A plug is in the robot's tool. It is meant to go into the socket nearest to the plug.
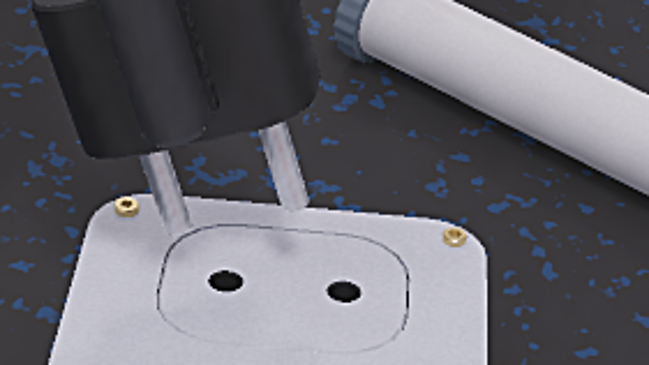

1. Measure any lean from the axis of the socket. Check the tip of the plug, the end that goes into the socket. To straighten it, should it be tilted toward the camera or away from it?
Away from it
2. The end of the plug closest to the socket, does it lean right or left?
It leans right.
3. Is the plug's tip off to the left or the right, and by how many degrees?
The right, 18°
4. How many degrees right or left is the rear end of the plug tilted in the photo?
18° left.
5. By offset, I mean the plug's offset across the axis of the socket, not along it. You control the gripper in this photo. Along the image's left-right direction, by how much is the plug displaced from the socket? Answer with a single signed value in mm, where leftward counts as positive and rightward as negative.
+8 mm
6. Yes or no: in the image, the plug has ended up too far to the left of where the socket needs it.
Yes
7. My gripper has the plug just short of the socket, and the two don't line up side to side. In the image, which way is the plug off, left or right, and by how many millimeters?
Left, 8 mm
